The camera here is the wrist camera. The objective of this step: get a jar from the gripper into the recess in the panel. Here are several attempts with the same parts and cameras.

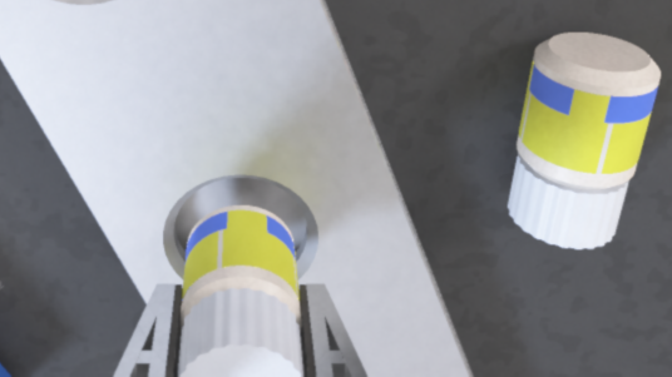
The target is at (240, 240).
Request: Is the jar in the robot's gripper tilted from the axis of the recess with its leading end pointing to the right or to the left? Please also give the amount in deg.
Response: 0°

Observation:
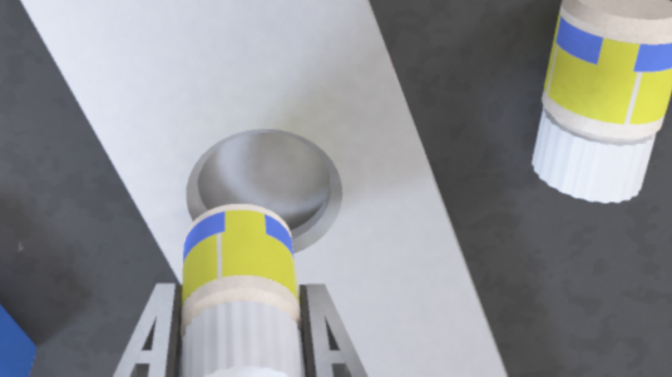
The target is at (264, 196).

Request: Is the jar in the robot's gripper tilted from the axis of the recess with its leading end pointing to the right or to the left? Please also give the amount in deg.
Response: 2° left

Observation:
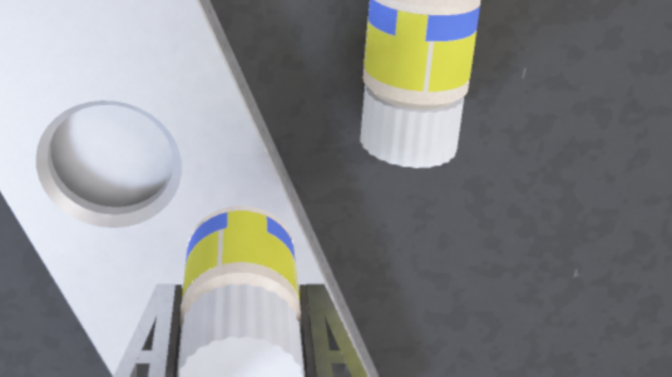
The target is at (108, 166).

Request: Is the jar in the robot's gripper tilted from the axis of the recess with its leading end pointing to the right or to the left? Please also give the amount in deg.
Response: 0°

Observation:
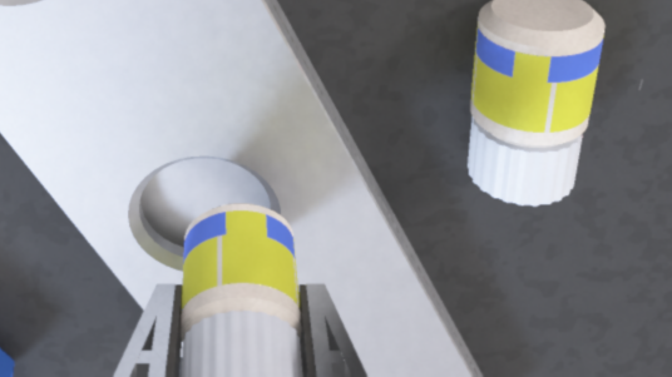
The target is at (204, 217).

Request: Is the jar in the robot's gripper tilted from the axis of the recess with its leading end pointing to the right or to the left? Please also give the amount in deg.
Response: 1° left

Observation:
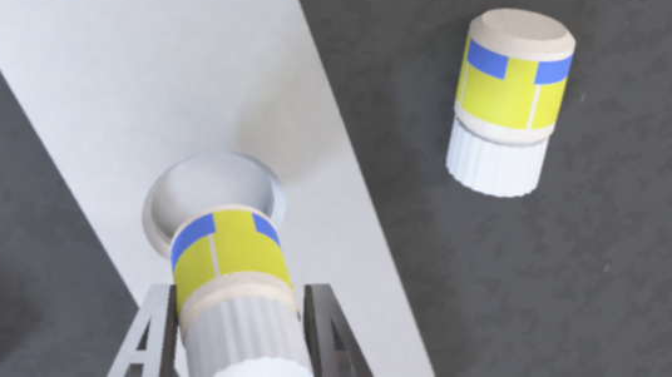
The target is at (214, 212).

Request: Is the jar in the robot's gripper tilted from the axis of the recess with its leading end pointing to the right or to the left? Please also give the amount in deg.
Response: 1° right

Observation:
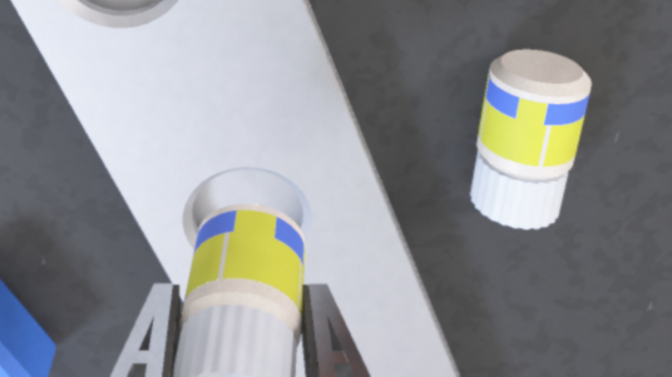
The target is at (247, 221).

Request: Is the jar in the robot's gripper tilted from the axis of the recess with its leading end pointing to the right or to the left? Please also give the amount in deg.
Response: 6° right
